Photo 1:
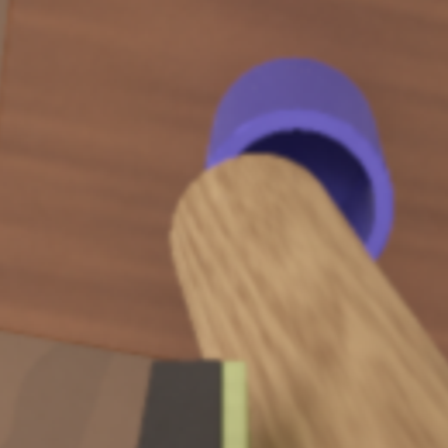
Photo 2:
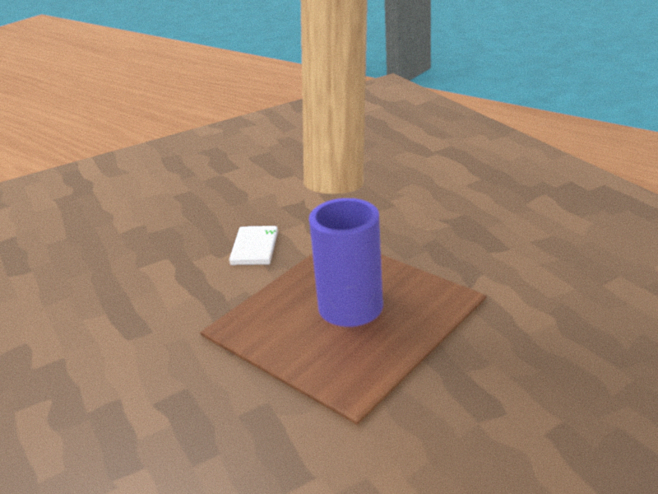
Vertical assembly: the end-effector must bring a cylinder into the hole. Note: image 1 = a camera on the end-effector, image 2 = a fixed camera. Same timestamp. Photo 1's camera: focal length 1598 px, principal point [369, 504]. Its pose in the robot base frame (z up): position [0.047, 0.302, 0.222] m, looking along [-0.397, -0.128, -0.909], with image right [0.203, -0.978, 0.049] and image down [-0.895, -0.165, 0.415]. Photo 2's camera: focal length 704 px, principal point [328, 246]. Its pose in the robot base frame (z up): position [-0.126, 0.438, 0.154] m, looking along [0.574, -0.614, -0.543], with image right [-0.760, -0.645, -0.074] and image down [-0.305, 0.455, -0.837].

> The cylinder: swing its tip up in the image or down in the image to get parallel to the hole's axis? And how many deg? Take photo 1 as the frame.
0 degrees

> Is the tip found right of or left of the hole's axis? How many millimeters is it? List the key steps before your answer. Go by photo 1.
Tip at [255, 238], hole at [296, 208]
Gap along the axis ≈ 13.8 mm
Pushed straight in, it lands at [256, 207]
Its miss has a component of 39.9 px left
Scale that way ≈ 8.66 px/mm
Offset = 39.9 / 8.66 = 4.6 mm
Final answer: Left, 4.6 mm

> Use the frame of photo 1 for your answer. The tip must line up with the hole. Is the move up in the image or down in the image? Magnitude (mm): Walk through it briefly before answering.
Tip at [255, 238], hole at [296, 208]
Gap along the axis ≈ 13.8 mm
Pushed straight in, it lands at [256, 207]
Its miss has a component of 1.5 px up in the image
Scale that way ≈ 8.53 px/mm
Offset = 1.5 / 8.53 = 0.2 mm
Final answer: Down, 0.2 mm

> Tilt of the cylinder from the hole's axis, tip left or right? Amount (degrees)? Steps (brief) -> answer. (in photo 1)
Tip at [255, 238]
50 mm back along its center line: [336, 403]
If it were straight, that would be at [245, 404]
The difference has a component of 90.7 px right
At about 12.58 px/mm, that's 90.7 / 12.58 = 7.2 mm
Its rear end leans asin(7.2 / 50) = 8° that way, so its tip points left
Final answer: Left, 8 degrees

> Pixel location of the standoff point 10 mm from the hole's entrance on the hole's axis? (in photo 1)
[297, 230]

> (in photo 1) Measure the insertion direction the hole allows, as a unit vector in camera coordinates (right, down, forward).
[-0.05, -0.41, 0.91]

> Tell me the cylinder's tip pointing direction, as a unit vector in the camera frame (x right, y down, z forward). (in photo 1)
[-0.19, -0.41, 0.89]

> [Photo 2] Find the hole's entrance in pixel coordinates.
[343, 214]

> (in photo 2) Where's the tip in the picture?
[333, 182]

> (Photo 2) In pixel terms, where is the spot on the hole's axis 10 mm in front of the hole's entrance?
[341, 187]

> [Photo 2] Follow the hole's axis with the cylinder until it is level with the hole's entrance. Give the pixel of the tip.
[336, 221]
